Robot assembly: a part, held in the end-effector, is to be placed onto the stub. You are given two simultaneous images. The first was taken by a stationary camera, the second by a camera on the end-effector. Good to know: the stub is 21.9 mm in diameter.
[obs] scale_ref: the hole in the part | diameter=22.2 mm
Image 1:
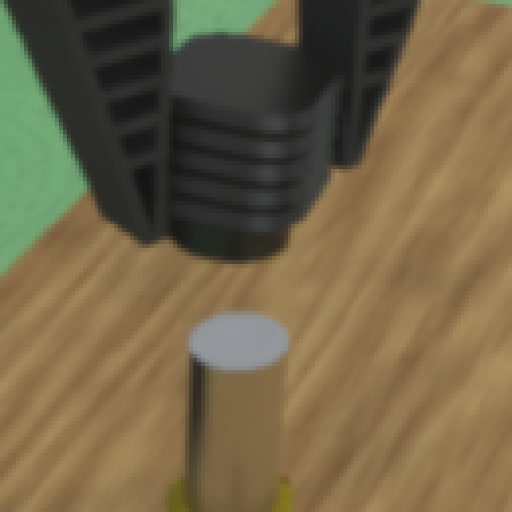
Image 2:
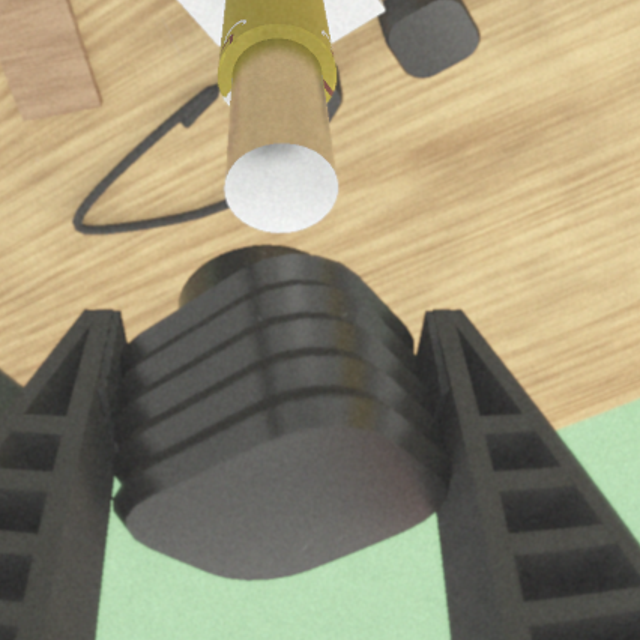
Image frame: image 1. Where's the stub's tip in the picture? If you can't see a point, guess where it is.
[239, 341]

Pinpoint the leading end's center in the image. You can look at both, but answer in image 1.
[228, 233]

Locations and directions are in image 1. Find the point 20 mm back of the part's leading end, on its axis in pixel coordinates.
[239, 151]

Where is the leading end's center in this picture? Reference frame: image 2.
[259, 304]

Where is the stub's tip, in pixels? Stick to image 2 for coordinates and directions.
[281, 190]

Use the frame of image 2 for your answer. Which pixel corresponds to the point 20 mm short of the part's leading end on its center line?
[273, 403]

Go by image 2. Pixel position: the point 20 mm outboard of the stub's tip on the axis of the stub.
[284, 261]

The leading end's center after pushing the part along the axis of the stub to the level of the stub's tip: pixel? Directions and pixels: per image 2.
[259, 190]

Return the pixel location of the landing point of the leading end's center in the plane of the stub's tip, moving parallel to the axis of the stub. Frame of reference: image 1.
[223, 347]

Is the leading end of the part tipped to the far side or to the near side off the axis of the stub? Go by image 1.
Near side

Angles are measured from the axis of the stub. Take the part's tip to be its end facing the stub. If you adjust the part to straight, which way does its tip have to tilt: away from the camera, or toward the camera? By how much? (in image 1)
Away from the camera, 4 degrees

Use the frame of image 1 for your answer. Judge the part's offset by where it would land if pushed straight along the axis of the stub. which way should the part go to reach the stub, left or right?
right

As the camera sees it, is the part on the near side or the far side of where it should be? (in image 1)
the near side

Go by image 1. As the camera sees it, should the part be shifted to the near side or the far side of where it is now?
the far side

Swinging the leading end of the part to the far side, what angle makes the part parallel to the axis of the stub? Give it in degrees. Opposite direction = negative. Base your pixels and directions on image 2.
-1
